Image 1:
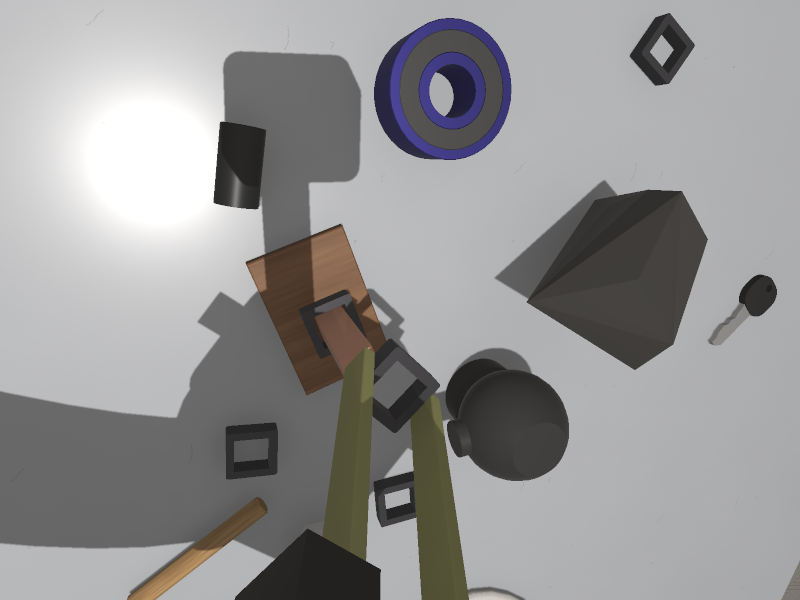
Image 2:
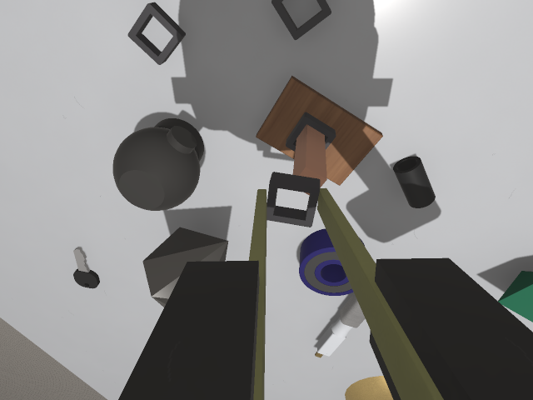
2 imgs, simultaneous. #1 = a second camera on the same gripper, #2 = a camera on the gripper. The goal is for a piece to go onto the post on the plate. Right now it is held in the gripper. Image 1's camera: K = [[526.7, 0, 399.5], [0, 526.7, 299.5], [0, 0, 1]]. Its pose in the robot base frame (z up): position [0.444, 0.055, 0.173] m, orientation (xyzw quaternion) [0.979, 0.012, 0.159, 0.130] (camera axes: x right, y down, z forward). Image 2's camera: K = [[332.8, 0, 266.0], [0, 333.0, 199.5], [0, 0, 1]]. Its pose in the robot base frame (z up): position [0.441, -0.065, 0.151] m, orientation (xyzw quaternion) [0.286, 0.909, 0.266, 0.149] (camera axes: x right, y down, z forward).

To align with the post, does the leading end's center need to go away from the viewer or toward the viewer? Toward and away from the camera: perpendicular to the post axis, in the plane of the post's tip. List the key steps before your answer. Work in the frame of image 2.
Image 2: leading end at (292, 195), post at (309, 182)
Image 1: leading end at (388, 380), post at (361, 368)
Let g be the gap along the axis, d the offset away from image 2's camera, and s the offset to the right in image 2
s ≈ -6.3 mm
In image 2 it looks 5.2 mm out along the axis: 0.53 g + 0.85 d + 0.04 s = 5.2
In image 1 it looks 7.2 mm out along the axis: 0.45 g - 0.32 d - 0.84 s = 7.2
Solving: g = 6.1 mm, d = 2.6 mm
Answer: toward
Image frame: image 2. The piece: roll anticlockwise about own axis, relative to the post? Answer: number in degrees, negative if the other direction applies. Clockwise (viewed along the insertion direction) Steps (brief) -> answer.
Across its leading end, its midline runs from (269, 191) to (316, 198)
Matched to the post, that would run from (272, 183) to (312, 206)
So it's rolled about 25° anticlockwise
Answer: 25
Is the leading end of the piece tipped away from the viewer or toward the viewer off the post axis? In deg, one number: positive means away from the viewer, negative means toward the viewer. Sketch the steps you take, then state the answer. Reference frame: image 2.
If it were straight, the piece would be seen about 34° from end-on
It's seen about 33° from end-on
Its tail end leans 34 - 33 = 1° toward the viewer, so its leading end points away from the viewer
Answer: 1
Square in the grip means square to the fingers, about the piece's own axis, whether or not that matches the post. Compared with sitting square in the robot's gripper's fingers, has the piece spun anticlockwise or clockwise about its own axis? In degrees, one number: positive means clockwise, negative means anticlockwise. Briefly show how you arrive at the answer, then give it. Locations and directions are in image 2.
Across its leading end, its midline runs from (269, 191) to (316, 198)
Square in the fingers, that would run from (269, 193) to (316, 196)
So it's rolled about 6° clockwise
Answer: 6
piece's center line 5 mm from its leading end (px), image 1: (394, 388)
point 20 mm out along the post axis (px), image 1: (380, 397)
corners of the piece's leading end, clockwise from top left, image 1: (389, 336), (432, 375), (387, 422), (342, 386)
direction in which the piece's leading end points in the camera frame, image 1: [-0.32, -0.29, 0.90]
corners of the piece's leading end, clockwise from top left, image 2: (272, 171), (320, 178), (312, 217), (267, 210)
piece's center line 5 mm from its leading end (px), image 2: (291, 201)
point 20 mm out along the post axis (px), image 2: (308, 211)
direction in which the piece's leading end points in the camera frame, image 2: [0.15, -0.55, 0.82]
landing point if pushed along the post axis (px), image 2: (293, 187)
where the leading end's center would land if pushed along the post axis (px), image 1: (382, 372)
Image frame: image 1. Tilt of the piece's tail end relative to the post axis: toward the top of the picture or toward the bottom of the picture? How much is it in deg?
2° down
